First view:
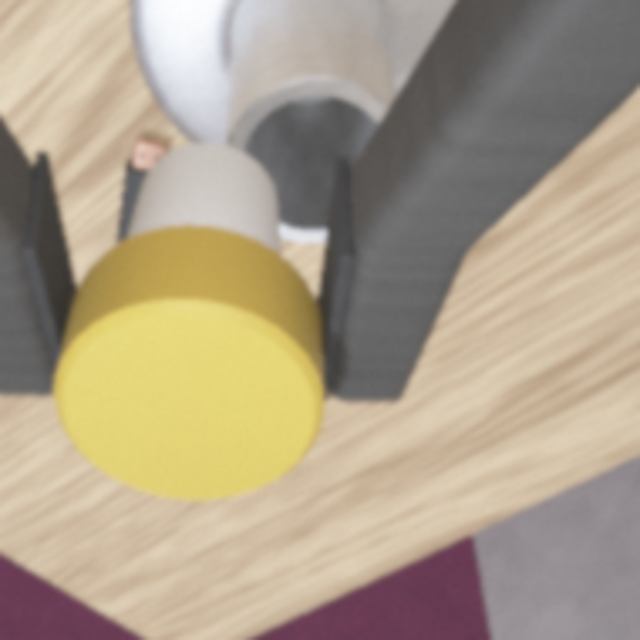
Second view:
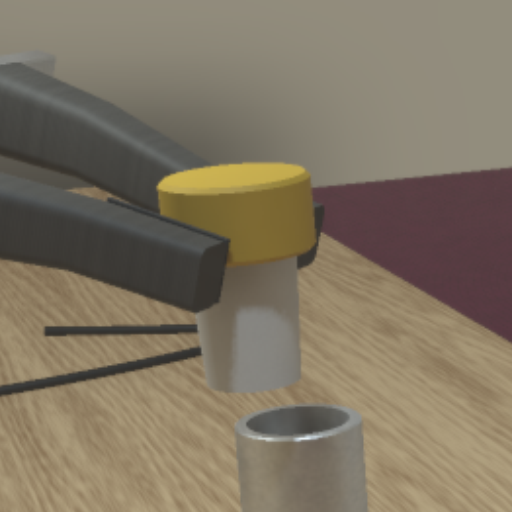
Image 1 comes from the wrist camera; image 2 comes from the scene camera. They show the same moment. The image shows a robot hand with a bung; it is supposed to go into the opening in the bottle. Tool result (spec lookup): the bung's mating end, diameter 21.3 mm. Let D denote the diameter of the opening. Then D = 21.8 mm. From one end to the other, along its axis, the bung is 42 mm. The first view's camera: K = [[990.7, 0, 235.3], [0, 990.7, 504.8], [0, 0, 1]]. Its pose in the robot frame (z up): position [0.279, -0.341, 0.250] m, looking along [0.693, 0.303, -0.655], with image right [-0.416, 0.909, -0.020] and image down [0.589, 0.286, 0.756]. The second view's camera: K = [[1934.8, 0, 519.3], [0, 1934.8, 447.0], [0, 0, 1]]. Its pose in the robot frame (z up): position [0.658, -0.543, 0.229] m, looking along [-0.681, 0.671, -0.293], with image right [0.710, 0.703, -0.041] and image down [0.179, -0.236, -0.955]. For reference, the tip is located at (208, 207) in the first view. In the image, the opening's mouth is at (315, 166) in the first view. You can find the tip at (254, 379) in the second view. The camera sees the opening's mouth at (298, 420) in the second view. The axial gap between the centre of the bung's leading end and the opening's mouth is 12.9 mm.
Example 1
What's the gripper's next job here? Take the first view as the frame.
Move the bung 15 mm right and 2 mm to the far side. Then guide it straight in.
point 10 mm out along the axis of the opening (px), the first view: (318, 204)
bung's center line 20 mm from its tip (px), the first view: (200, 295)
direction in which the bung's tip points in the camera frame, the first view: [0.03, -0.75, 0.66]
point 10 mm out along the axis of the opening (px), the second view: (294, 374)
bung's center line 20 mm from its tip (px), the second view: (244, 283)
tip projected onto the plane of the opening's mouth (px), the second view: (259, 440)
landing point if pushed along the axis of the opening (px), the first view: (211, 158)

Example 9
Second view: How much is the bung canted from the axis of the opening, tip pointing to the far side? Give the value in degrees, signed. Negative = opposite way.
0

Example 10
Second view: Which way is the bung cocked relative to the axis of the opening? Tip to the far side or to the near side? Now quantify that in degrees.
0°
